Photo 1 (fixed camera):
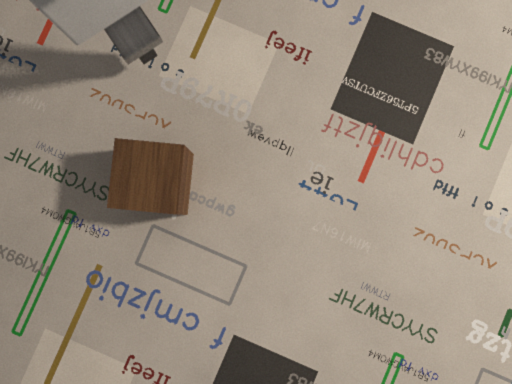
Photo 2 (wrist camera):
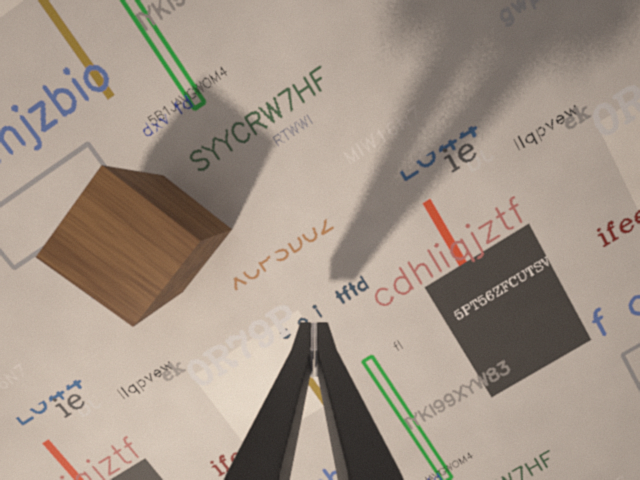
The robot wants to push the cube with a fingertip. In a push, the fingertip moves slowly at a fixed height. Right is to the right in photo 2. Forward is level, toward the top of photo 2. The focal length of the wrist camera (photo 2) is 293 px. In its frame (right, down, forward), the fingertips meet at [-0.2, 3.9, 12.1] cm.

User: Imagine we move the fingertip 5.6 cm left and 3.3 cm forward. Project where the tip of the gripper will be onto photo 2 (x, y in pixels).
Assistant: [171, 256]

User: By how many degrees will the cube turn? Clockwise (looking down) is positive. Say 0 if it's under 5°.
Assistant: 0
